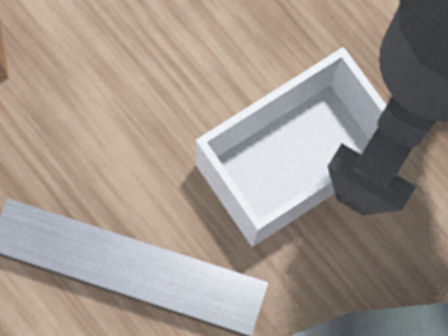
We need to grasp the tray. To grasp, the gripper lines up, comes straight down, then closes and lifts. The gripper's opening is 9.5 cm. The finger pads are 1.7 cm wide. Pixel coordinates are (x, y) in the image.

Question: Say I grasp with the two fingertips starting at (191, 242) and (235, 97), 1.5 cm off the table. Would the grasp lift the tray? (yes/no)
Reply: no
